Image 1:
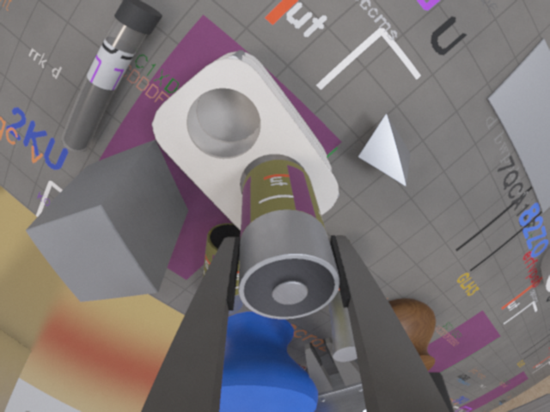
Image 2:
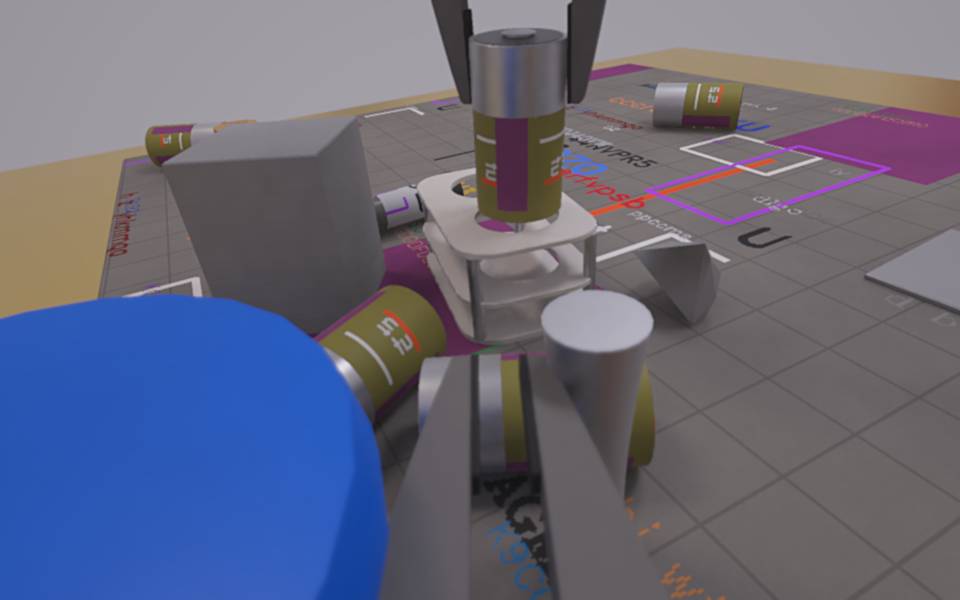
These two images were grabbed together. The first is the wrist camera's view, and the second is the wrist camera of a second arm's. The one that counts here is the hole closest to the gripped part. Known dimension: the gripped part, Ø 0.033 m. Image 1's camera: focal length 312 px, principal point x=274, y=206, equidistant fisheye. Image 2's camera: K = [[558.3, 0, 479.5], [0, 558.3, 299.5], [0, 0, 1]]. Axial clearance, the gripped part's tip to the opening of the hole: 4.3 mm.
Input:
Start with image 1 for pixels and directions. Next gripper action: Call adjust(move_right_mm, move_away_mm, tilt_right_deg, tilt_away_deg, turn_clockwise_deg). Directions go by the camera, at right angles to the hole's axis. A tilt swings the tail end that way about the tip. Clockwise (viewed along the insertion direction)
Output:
adjust(-1.3, -0.1, -3, -2, 0)
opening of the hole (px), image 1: x=274, y=185
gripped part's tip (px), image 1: x=277, y=190
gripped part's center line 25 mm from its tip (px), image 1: x=281, y=222
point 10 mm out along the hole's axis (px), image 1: x=274, y=196
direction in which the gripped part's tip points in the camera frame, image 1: [-0.06, -0.57, 0.82]
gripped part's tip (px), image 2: x=519, y=204
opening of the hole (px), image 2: x=516, y=214
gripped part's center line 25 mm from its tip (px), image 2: x=518, y=142
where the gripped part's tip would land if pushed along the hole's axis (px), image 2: x=519, y=214
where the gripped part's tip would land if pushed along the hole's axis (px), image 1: x=277, y=185
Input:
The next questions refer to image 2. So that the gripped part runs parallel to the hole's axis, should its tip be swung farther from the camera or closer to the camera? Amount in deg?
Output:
3° closer
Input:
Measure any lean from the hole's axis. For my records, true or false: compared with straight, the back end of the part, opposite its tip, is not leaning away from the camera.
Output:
True
